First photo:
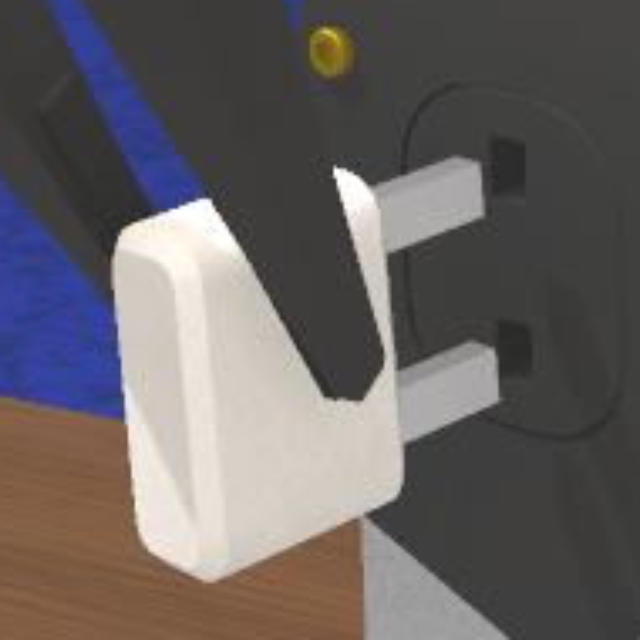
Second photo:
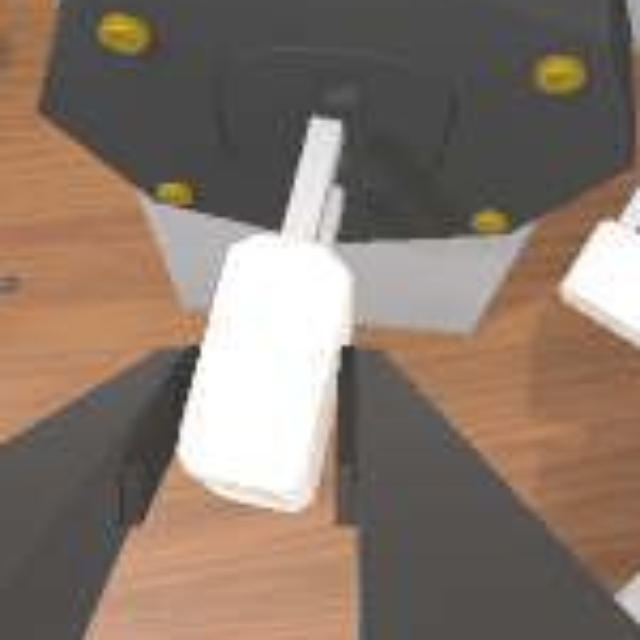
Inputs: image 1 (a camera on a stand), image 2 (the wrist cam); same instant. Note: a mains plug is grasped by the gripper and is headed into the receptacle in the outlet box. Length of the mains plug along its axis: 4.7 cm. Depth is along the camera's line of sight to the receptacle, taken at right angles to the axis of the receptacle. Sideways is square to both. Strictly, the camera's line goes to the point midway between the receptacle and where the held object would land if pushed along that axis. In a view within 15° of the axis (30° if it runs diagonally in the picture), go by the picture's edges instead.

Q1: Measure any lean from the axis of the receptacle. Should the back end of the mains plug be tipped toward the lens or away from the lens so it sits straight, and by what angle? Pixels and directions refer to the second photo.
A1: Toward the lens, 2°

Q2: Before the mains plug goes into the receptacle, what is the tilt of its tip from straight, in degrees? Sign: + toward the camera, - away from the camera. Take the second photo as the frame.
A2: +2°

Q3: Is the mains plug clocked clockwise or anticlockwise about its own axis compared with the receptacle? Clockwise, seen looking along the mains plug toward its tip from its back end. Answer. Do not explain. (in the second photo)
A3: Anticlockwise

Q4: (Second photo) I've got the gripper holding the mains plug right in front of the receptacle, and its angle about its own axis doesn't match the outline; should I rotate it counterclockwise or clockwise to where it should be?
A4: Rotate it 2° clockwise.

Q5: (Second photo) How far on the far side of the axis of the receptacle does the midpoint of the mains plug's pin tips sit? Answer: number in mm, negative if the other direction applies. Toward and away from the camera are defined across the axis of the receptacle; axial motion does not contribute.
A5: 0.2

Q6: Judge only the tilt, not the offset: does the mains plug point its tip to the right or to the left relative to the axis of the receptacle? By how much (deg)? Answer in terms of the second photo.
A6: Right, 8°
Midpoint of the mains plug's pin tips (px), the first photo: (480, 277)
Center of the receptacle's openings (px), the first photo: (511, 261)
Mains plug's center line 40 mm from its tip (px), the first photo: (206, 388)
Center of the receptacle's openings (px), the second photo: (334, 127)
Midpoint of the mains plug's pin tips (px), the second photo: (330, 161)
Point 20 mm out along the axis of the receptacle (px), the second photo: (321, 258)
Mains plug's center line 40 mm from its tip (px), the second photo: (260, 441)
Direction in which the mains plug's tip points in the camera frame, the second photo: [0.22, -0.92, 0.33]
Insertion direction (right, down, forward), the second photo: [0.08, -0.93, 0.36]
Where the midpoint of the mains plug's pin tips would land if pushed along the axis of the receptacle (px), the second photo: (333, 127)
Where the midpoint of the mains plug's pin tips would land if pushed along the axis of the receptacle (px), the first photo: (510, 263)
